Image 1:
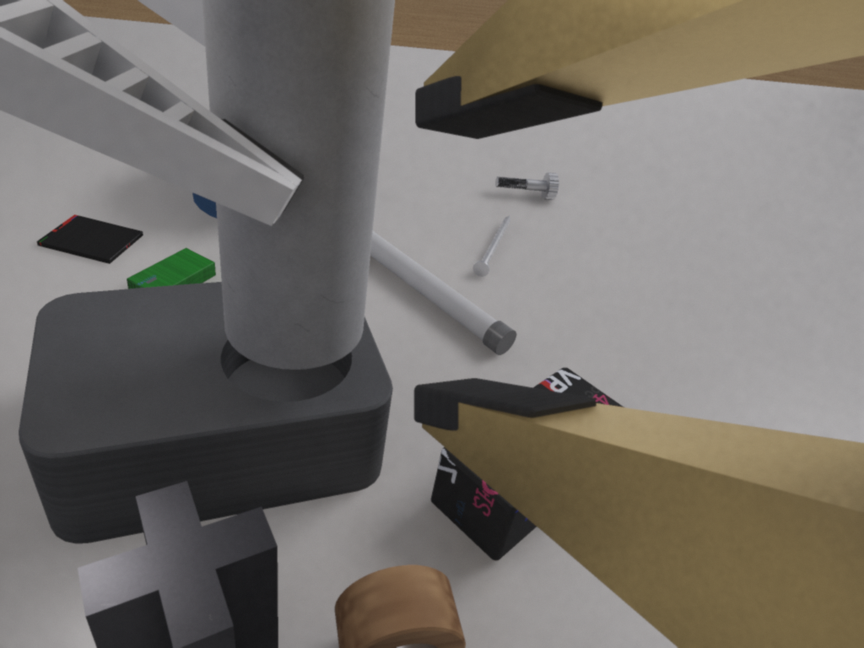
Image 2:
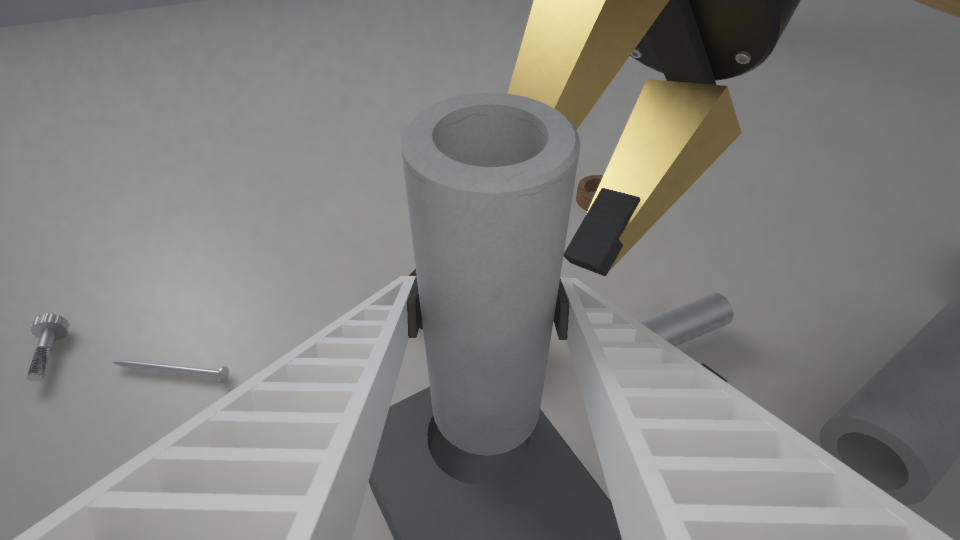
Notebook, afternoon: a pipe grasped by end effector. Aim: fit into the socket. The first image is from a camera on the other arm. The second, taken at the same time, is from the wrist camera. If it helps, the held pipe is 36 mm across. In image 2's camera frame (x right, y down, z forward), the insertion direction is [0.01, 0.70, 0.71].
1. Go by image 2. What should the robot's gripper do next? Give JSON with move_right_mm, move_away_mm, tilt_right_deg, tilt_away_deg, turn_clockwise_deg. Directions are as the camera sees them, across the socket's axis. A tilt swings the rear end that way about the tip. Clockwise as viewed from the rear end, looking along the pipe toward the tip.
{"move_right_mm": -2.5, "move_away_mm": -3.0, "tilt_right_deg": 0, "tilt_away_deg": 0, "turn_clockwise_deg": 0}
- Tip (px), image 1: (295, 323)
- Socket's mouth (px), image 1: (287, 355)
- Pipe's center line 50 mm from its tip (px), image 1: (298, 146)
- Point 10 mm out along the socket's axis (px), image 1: (287, 328)
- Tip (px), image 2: (486, 404)
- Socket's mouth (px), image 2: (478, 433)
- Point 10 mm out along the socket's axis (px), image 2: (478, 419)
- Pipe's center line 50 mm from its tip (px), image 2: (487, 307)
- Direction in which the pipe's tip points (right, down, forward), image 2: [0.01, 0.70, 0.71]
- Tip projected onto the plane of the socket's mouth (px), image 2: (485, 425)
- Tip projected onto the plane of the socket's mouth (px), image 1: (294, 363)
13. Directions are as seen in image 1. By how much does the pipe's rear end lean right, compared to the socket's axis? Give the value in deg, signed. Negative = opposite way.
0.0
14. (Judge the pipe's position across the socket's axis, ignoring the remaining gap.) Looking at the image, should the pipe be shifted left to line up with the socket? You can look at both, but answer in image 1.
Yes
